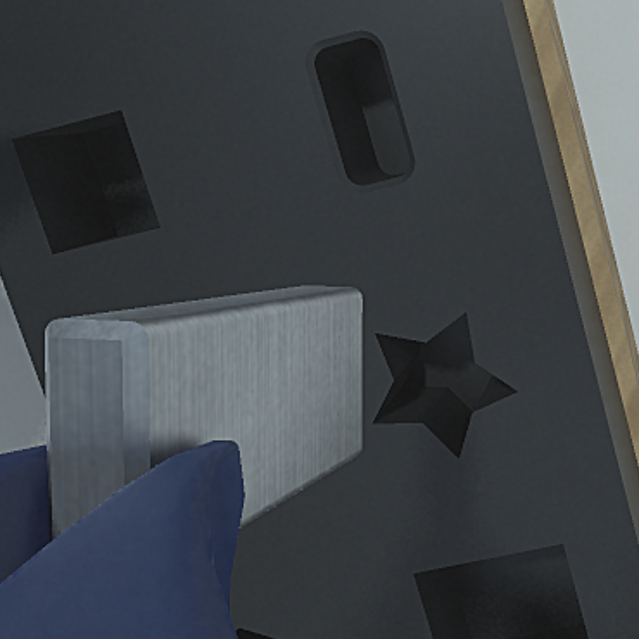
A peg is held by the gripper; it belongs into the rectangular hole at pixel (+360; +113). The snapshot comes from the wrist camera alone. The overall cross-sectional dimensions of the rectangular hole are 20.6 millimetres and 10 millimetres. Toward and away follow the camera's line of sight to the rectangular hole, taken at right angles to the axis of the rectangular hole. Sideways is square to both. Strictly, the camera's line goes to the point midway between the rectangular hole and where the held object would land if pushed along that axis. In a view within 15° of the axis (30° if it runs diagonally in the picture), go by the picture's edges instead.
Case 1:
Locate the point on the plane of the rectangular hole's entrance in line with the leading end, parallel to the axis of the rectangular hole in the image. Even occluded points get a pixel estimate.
(424, 286)
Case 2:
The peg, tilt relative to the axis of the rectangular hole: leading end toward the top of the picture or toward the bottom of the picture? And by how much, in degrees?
Down, 9°
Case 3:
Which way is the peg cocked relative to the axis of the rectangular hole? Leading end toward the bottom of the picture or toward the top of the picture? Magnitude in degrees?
Down, 9°
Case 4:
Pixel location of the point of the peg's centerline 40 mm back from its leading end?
(90, 457)
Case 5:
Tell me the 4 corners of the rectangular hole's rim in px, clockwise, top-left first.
(307, 51), (373, 33), (412, 173), (348, 189)
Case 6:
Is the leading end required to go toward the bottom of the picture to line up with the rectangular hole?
No
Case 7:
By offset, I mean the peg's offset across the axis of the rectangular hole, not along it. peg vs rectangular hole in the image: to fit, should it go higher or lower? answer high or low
high
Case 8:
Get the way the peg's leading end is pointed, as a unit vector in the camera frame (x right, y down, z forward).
[0.15, -0.07, 0.99]
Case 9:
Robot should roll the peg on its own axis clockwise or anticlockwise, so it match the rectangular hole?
anticlockwise
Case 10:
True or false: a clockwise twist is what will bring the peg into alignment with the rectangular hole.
False
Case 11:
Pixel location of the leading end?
(332, 370)
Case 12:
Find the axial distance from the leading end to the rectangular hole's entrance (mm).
44.7 mm
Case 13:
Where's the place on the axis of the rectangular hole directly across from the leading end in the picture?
(235, 125)
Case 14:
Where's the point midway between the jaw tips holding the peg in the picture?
(157, 466)
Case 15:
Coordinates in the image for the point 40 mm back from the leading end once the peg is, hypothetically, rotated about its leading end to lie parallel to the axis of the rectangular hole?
(143, 541)
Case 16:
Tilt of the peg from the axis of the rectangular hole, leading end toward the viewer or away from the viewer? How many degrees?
Toward, 1°
